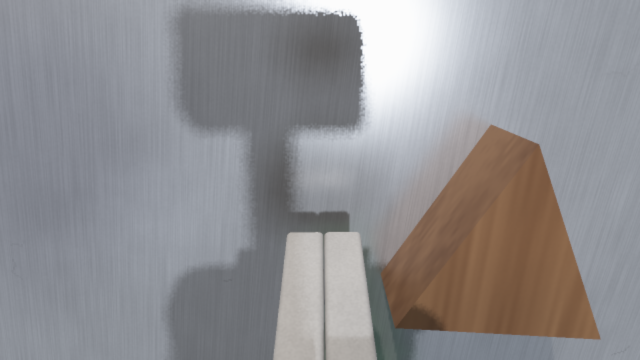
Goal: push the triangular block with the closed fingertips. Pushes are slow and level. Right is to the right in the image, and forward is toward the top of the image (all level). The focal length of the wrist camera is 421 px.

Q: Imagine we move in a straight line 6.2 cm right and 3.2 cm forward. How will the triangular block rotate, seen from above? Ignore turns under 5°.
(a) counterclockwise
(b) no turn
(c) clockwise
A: c
